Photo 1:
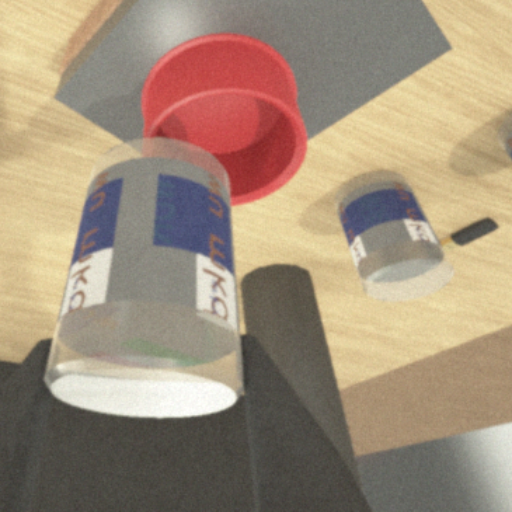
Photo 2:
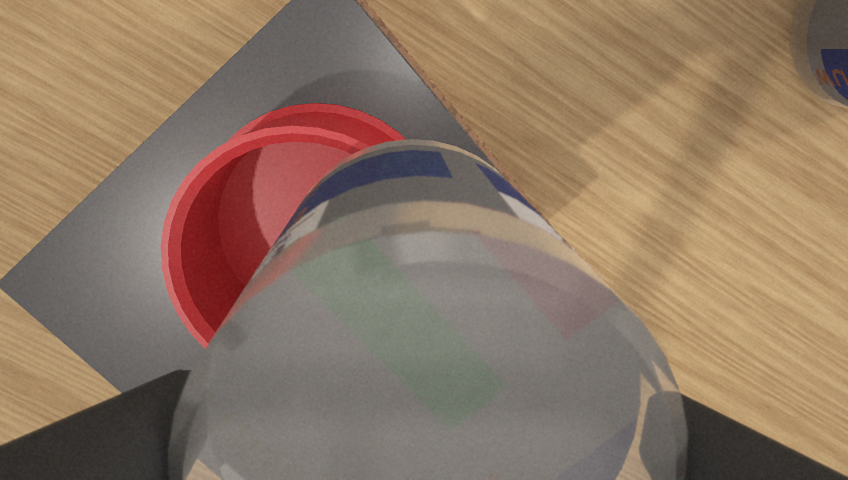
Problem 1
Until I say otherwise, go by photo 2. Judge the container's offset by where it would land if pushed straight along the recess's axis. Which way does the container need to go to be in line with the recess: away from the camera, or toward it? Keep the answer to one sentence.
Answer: It needs to go away from the camera.
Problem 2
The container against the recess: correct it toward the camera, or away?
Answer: away
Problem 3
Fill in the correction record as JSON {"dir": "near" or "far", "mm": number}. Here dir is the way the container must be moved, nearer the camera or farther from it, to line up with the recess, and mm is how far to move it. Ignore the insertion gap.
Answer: {"dir": "far", "mm": 10.2}
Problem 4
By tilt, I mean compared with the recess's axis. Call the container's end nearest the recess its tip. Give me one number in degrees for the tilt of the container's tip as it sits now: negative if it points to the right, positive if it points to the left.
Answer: +1.5°
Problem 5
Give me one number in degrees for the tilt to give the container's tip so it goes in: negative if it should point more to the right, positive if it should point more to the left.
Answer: -1.5°
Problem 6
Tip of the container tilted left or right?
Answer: Left
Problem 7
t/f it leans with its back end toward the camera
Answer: true
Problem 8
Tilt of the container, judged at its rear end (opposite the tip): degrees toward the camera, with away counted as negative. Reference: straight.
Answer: 1.6°
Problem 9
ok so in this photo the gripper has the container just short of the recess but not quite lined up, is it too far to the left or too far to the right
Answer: too far to the right
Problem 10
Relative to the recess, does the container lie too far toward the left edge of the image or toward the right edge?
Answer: It lies too far toward the right edge.
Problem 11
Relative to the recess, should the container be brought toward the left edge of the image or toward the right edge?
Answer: It should be brought toward the left edge.
